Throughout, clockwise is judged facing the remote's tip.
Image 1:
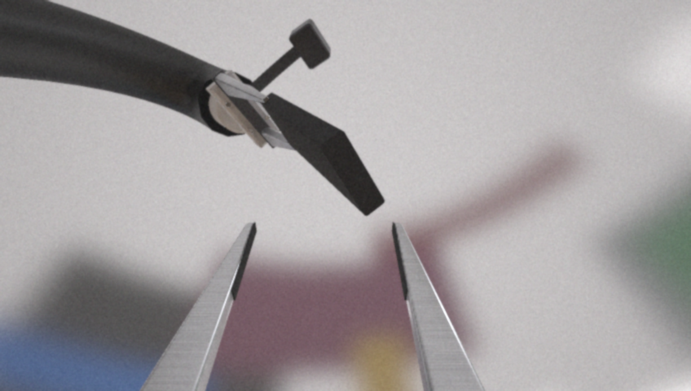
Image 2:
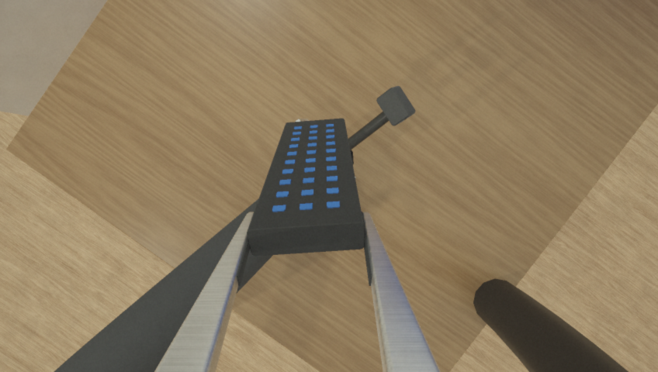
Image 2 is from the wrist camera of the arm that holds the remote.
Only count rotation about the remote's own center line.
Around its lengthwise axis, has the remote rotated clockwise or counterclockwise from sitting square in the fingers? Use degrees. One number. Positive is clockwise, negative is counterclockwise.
5
